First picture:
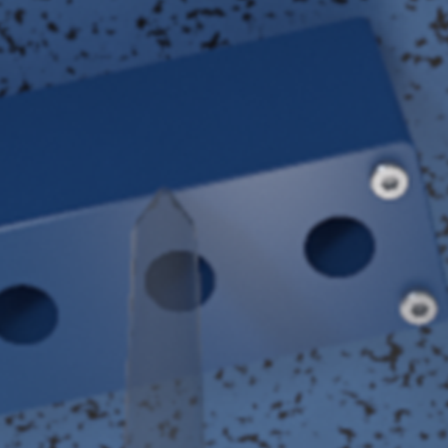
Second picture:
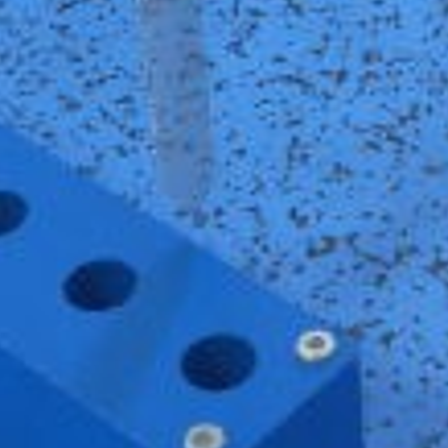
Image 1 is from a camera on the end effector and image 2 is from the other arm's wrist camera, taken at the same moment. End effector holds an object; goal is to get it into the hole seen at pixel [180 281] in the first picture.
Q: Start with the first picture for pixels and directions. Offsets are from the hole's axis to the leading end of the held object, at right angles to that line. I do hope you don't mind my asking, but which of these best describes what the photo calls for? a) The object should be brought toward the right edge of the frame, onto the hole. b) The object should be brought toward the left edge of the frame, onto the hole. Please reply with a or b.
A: a
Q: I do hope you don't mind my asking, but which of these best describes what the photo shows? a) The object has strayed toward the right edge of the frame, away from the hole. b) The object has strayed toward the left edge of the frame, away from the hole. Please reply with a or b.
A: b
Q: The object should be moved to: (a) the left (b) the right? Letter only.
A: b
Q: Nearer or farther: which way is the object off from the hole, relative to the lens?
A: Nearer
